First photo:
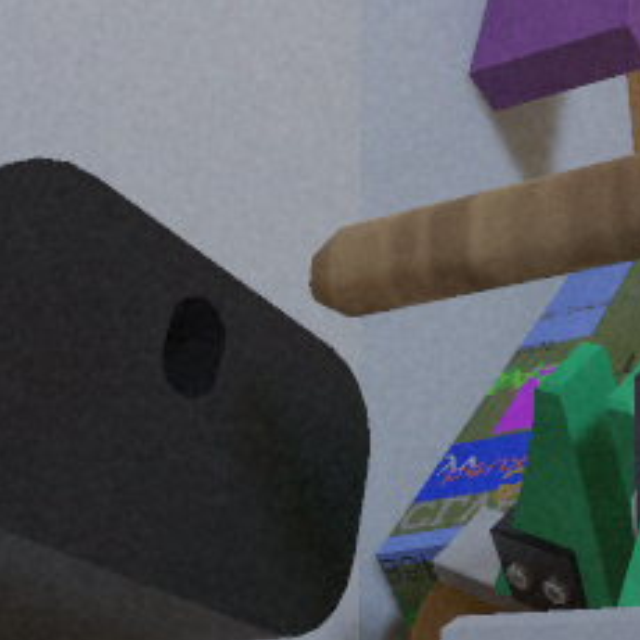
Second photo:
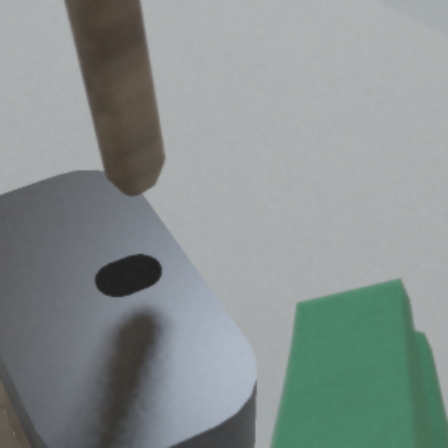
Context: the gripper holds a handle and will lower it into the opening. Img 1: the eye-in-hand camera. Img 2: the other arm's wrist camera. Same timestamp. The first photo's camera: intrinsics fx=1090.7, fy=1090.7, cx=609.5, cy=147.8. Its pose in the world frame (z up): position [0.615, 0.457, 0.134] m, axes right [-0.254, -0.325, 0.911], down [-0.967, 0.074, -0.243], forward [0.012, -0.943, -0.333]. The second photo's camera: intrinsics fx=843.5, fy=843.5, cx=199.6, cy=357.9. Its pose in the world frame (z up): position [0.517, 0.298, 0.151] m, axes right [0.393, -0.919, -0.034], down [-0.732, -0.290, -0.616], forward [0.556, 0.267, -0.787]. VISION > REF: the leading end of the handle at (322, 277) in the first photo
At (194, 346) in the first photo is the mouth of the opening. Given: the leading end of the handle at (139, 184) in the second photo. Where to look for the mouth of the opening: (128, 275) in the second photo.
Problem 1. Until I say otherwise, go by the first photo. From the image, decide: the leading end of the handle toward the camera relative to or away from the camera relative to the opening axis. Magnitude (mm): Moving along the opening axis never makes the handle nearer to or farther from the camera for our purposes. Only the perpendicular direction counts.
Away, 2 mm
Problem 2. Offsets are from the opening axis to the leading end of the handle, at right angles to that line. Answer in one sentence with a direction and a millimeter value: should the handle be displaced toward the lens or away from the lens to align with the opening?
It should be displaced 2 mm toward the lens.
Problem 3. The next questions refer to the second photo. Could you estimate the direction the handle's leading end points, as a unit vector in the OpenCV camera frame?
[0.10, 0.62, 0.77]
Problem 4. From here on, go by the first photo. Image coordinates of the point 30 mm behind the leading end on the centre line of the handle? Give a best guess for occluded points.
(555, 224)
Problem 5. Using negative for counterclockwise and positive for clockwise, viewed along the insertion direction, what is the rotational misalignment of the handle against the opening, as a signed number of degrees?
-12°
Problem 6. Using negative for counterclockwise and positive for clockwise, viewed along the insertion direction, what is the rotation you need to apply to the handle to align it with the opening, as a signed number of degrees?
+12°
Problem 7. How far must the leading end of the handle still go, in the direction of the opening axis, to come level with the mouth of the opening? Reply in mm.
18 mm
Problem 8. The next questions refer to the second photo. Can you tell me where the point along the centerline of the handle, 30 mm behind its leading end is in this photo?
(104, 11)
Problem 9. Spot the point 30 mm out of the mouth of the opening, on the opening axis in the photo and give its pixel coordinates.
(108, 136)
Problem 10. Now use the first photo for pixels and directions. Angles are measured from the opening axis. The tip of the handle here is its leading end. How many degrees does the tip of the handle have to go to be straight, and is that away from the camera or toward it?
4°, toward the camera
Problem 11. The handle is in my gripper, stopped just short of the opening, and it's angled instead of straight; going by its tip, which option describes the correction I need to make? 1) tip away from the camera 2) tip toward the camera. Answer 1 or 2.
2
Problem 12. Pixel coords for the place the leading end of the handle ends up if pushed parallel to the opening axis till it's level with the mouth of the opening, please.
(197, 308)
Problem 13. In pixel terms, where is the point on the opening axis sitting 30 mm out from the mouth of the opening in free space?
(414, 295)
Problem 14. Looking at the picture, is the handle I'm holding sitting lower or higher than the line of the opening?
higher
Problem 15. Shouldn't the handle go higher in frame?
No
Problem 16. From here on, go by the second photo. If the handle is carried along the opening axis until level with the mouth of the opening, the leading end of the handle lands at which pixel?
(148, 262)
